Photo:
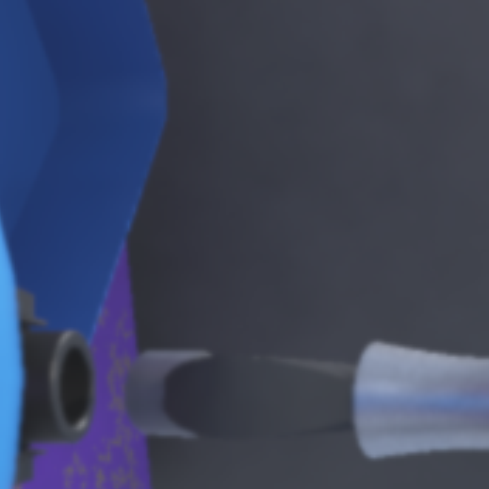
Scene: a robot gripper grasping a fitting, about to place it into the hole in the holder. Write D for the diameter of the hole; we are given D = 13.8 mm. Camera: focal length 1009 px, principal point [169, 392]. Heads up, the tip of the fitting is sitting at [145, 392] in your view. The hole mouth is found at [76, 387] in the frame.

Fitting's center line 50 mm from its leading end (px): [450, 402]
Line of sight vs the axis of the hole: 67°
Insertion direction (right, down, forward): [-0.95, 0.00, 0.30]
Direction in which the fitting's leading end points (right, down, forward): [-0.85, -0.03, 0.52]
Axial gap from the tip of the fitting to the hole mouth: 0.0129 m
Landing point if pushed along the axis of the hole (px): [73, 392]
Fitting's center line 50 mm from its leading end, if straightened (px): [463, 392]
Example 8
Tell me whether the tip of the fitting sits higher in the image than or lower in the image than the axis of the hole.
Lower
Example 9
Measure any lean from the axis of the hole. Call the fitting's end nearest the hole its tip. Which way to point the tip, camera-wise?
Toward the camera.
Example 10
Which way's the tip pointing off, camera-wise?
Away from the camera.
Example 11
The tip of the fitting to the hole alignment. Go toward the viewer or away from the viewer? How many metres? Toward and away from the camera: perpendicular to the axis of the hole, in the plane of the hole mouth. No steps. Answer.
Away, 0.0015 m
